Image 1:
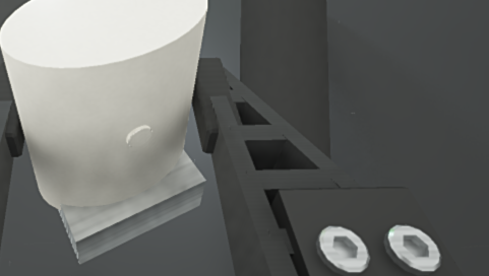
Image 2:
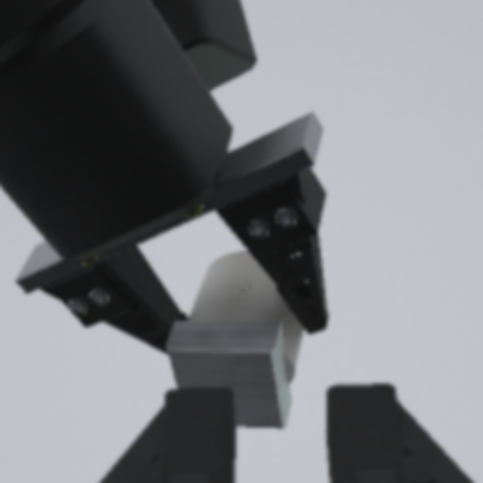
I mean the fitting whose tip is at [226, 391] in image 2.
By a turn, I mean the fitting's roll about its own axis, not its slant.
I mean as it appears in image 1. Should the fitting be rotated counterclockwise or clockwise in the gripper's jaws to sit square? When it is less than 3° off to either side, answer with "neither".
Clockwise
